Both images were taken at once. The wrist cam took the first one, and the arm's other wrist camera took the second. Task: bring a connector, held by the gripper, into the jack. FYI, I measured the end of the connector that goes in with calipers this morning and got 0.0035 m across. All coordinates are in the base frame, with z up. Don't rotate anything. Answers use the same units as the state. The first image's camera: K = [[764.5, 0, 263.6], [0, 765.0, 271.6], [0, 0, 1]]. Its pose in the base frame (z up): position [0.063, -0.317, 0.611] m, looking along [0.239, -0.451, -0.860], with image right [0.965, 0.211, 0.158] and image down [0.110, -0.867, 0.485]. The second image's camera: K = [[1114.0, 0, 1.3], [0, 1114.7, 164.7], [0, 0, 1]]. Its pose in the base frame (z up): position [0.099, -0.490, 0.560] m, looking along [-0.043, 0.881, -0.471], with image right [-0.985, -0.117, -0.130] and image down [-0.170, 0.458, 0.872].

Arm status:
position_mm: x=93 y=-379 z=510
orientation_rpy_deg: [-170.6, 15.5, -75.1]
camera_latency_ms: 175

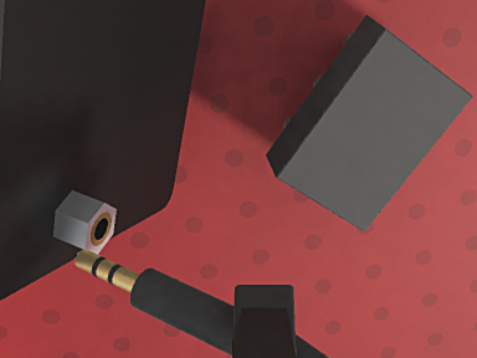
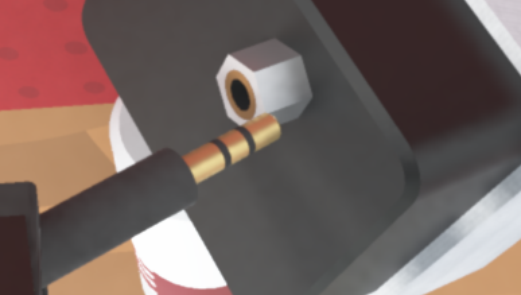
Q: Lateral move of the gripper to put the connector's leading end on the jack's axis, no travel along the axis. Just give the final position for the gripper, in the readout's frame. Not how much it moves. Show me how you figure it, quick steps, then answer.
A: Now at x=93 y=-379 z=510
Move by x=3 y=3 z=-5
x: 93 + 3 = 96
y: -379 + 3 = -376
z: 510 - 5 = 505
Answer: x=96 y=-376 z=505
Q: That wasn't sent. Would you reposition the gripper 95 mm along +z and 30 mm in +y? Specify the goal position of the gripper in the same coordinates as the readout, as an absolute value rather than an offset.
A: x=93 y=-349 z=605
